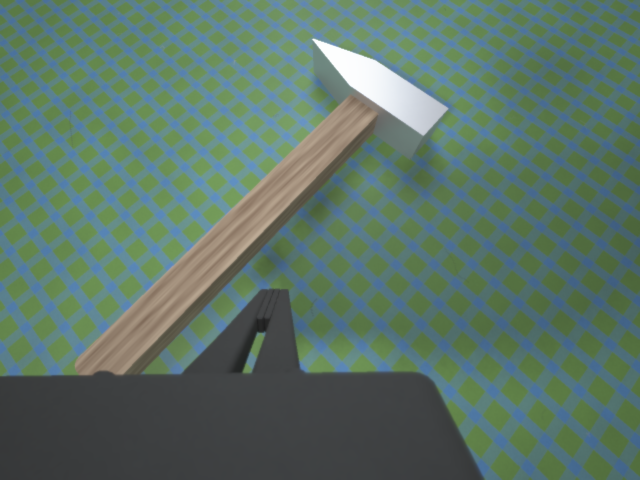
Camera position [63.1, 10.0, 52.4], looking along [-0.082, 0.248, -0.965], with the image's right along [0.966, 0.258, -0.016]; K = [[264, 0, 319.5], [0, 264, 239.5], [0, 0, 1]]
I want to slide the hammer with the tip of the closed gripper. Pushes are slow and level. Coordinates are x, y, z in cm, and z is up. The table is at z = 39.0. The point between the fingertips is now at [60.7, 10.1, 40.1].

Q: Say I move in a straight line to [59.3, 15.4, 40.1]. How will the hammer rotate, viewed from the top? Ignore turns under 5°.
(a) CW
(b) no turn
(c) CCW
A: a

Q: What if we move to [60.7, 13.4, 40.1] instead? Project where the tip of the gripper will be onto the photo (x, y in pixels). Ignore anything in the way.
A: [295, 229]

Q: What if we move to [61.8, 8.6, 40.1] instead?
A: [287, 335]
